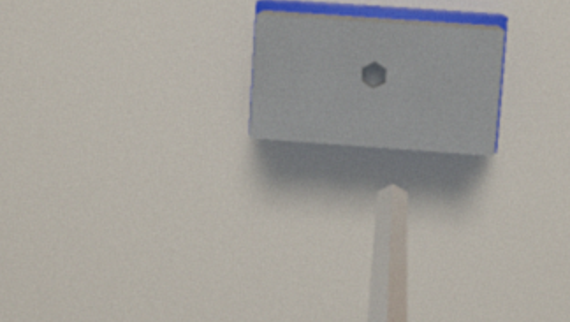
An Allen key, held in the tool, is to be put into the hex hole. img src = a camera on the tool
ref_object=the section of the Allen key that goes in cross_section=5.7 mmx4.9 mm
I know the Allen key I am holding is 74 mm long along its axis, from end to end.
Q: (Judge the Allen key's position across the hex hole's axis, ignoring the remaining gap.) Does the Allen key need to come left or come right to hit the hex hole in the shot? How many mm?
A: Left, 4.8 mm

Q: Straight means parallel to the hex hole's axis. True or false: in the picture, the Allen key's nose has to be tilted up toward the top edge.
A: False

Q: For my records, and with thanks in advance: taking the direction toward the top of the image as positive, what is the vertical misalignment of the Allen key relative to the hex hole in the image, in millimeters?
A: -10.0 mm
